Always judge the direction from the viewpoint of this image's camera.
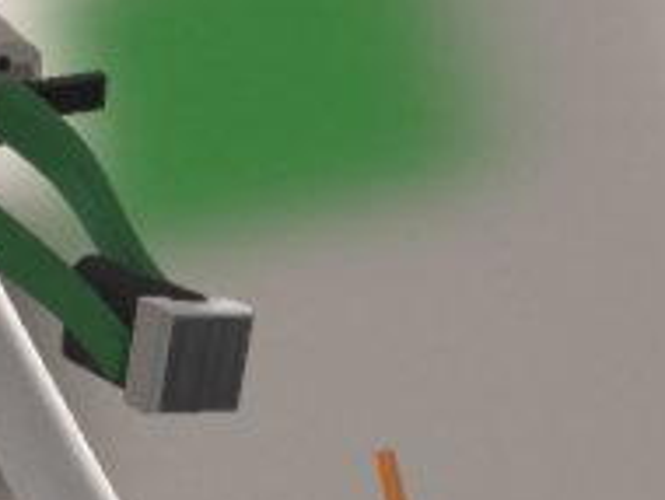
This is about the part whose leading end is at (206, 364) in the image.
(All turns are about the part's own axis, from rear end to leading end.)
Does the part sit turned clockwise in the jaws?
Yes

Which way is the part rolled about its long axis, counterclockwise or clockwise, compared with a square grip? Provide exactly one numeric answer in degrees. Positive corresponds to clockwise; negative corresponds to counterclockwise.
13.0
